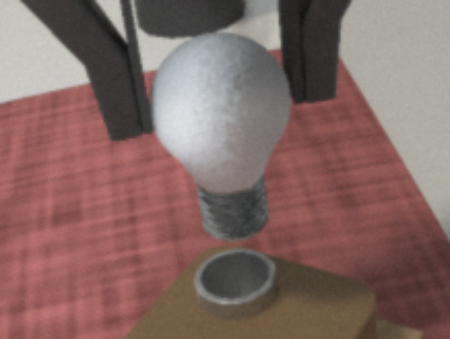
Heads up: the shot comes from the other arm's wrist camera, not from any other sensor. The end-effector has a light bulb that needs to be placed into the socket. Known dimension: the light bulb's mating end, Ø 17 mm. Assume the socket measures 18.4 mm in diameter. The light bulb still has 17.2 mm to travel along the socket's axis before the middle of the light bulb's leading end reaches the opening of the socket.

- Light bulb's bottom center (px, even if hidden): [235, 219]
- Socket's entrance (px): [235, 274]
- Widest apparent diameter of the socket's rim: 70 px
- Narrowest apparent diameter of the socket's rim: 45 px
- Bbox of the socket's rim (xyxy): [200, 252, 269, 298]
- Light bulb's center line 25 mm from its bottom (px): [225, 142]
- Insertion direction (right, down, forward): [0.03, 0.70, 0.72]
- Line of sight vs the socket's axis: 50°
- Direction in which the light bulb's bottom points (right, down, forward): [0.01, 0.61, 0.80]
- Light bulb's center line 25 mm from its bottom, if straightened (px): [224, 134]
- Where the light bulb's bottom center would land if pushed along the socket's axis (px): [243, 271]

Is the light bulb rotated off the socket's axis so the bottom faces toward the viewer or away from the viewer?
Away

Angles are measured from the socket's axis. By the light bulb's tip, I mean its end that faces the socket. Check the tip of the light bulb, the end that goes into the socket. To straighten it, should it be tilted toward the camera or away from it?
Toward the camera

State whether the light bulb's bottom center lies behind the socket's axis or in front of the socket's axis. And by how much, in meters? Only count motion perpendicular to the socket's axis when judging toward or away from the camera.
Behind, 0.0006 m
